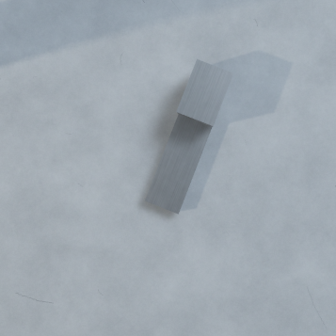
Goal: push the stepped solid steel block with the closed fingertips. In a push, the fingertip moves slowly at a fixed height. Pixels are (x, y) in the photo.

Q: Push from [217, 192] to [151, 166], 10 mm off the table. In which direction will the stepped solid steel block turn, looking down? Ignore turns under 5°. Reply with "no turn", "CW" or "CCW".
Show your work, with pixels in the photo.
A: In the photo, it goes mostly left.
The center of mass is at [195, 119].
The push's line passes below the center of mass.
Pushing left, below the center of mass, turns it clockwise.
Answer: CW
